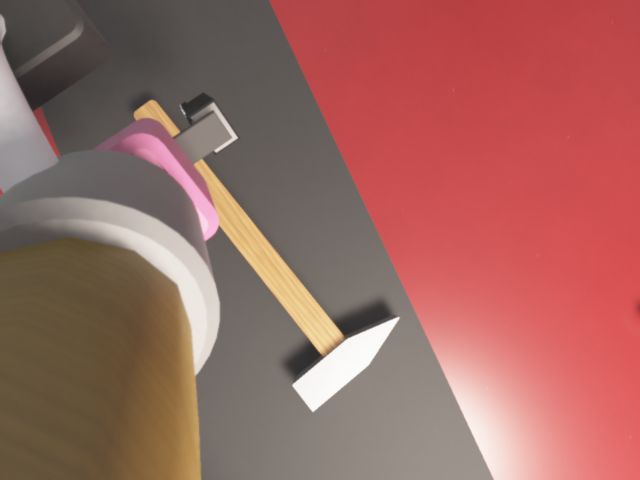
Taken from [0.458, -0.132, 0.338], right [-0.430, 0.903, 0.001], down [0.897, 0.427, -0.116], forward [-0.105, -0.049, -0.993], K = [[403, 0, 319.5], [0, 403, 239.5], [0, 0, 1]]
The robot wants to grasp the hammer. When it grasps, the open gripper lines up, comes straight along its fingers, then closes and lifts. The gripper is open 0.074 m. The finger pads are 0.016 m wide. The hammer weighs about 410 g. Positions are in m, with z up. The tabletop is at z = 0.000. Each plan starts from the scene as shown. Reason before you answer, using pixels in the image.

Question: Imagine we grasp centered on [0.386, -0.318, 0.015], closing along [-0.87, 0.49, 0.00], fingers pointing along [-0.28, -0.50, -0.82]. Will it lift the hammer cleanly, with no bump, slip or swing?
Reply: Open fingertips: [118, 137] and [193, 87]
Their height above the table: 0.015 m
Way in: clear.
The fingers overlap it by 0.010 m from their tips.
Width at the pads: 0.022 m
Once gripped, the pads press on it head-on.
Weight: about 410 g
Center of mass: [325, 340]
That's more twist than the pads can resist.
Answer: No.

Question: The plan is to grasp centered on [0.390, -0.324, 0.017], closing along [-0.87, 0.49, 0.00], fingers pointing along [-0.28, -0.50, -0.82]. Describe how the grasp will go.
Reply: Open fingertips: [109, 137] and [184, 88]
Their height above the table: 0.017 m
Way in: clear.
The fingers overlap it by 0.008 m from their tips.
Width at the pads: 0.022 m
Once gripped, the pads press on it head-on.
Weight: about 410 g
Center of mass: [325, 340]
That's more twist than the pads can resist.
Answer: It swings in the fingers, since they grip too far from its center of mass.
